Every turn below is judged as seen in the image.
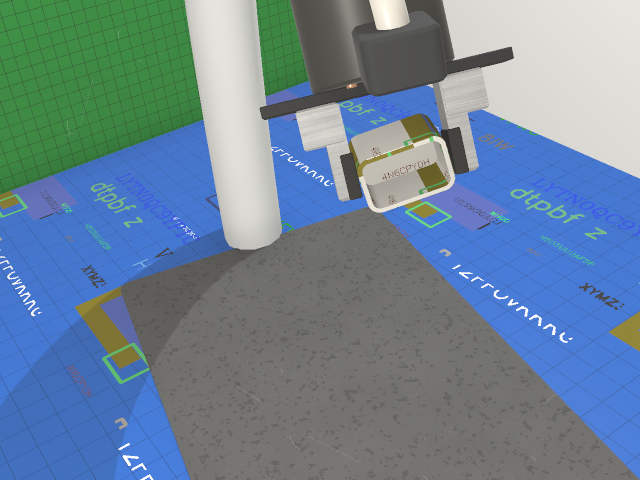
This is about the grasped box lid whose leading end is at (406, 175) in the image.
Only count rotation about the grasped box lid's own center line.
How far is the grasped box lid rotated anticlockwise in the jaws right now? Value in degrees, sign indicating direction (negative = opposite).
6

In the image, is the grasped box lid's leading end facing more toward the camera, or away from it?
toward
